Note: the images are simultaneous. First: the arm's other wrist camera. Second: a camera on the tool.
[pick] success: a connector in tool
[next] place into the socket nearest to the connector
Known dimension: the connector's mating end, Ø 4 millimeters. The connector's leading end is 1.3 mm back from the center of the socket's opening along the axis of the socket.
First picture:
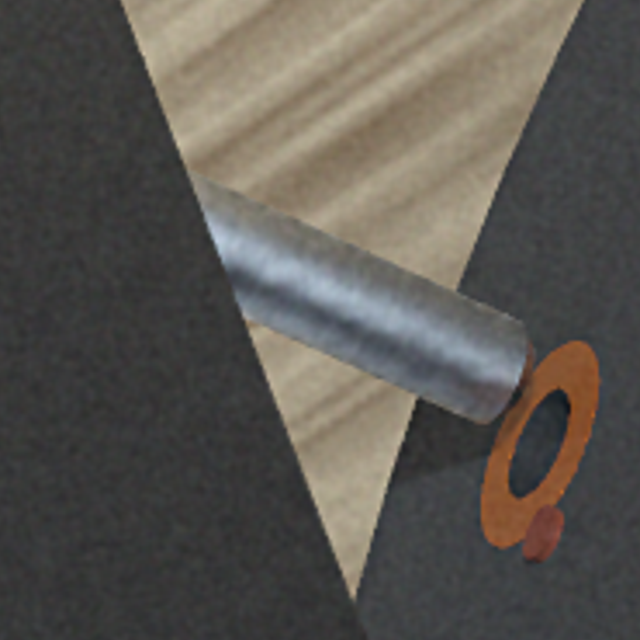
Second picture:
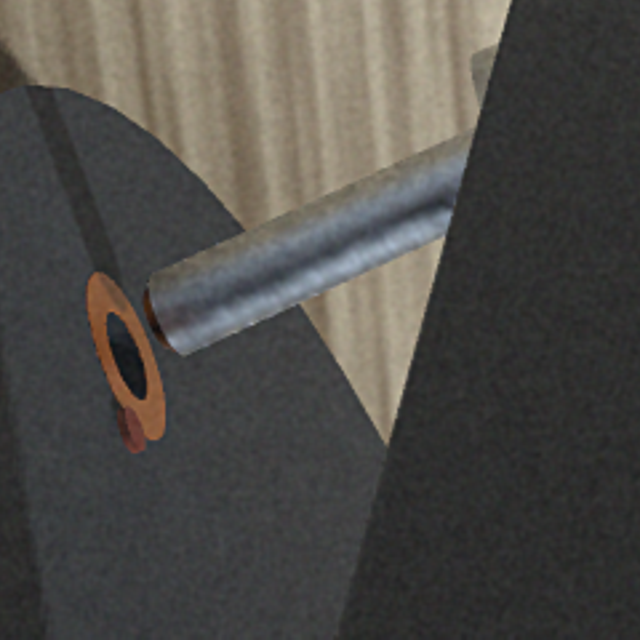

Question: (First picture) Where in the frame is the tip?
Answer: [514, 379]

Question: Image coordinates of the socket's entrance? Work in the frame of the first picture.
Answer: [539, 443]

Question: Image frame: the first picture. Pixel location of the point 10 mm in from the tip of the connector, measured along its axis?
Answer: [276, 271]

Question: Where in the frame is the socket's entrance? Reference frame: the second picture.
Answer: [126, 356]

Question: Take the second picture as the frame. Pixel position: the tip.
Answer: [157, 320]

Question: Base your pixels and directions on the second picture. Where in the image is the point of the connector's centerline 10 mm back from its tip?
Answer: [358, 228]

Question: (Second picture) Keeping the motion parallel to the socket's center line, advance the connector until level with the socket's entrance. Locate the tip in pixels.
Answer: [130, 331]

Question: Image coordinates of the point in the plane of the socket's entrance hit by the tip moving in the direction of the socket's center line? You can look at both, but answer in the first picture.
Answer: [544, 393]

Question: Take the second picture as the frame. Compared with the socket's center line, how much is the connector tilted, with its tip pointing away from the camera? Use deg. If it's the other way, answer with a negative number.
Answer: 1

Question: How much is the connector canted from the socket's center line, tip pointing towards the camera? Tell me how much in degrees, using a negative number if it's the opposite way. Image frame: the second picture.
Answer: -1

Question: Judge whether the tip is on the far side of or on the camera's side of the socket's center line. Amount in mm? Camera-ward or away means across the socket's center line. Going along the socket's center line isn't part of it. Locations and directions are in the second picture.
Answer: 2.1 mm to the far side

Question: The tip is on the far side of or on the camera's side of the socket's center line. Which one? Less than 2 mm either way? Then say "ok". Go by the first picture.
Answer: ok

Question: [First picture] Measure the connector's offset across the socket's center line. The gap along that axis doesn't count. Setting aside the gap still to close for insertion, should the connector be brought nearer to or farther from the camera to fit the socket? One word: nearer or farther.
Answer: nearer
